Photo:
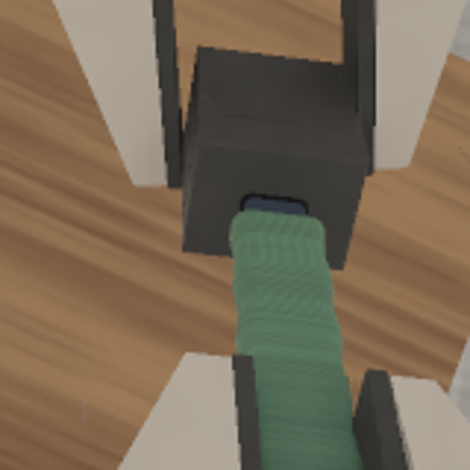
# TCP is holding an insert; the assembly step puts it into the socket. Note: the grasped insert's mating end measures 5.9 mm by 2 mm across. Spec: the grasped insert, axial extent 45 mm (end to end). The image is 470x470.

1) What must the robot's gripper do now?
It's lined up and straight, so push it straight in.
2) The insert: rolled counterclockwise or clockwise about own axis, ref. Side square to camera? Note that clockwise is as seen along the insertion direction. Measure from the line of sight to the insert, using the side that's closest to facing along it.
clockwise
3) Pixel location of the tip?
(273, 209)
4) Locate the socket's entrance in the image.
(273, 208)
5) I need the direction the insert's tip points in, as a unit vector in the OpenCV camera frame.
[0.02, -0.58, 0.81]
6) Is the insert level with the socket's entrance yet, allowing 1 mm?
yes
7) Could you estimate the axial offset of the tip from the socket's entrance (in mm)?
0.2 mm
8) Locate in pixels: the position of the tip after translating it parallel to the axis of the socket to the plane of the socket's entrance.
(273, 208)
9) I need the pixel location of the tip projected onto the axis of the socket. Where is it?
(273, 209)
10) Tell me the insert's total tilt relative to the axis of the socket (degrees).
0.0°
